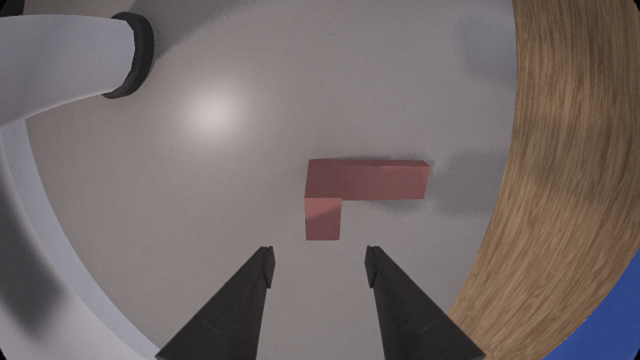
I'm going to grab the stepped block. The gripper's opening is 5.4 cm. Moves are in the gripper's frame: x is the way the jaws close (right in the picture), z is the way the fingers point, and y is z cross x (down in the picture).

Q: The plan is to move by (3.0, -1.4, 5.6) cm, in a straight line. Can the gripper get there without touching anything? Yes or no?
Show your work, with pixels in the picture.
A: Path of the gripper's tip: (319, 255) to (358, 190)
Height above the table: 8.8 cm to 3.2 cm
After 3.9 cm, a finger hits the stepped block at (305, 233).
Answer: No

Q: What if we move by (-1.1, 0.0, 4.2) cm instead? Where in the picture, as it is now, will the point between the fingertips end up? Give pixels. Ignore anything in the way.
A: (305, 215)

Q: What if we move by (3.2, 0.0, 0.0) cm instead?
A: (372, 253)

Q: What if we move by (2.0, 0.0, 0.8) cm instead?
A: (352, 245)

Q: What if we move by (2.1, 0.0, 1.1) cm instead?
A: (352, 242)
